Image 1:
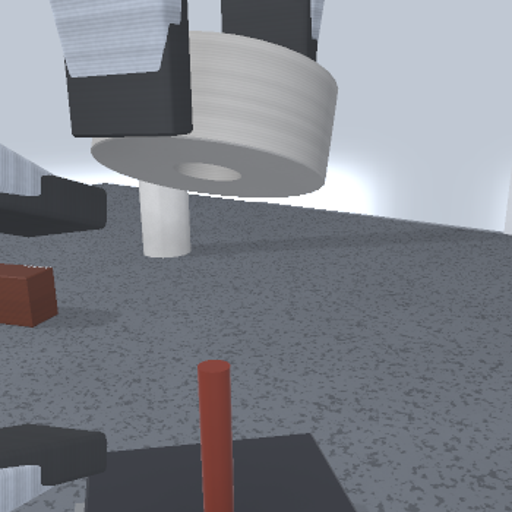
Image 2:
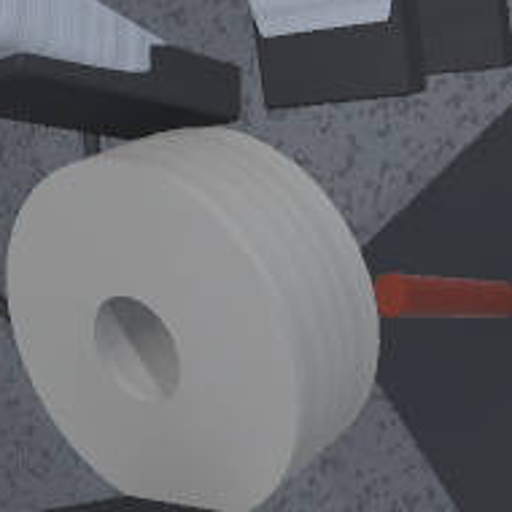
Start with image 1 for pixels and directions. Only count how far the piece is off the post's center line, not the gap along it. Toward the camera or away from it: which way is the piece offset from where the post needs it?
Away
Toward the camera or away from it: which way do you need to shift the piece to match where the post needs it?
Toward
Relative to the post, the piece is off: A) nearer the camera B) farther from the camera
B
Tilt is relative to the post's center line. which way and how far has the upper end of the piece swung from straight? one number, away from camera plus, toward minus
+19°
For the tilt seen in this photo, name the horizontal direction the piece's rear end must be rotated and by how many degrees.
Left, 10°
